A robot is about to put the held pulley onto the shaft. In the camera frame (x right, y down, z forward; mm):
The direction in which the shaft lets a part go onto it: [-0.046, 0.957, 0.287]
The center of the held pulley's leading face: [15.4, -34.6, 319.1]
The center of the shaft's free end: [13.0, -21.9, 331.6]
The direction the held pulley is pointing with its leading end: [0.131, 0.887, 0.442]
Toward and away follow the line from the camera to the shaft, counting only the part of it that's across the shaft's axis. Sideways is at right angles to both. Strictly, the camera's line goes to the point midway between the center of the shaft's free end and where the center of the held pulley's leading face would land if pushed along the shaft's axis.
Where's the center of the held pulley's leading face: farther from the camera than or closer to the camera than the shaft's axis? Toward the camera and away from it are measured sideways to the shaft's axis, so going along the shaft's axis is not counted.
closer
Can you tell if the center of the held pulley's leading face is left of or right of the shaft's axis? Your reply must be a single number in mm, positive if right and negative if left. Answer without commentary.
2.1
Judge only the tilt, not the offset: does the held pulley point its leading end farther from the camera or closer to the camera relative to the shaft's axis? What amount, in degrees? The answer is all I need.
farther, 10 deg
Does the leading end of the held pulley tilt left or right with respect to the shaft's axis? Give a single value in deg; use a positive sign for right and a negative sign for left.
10
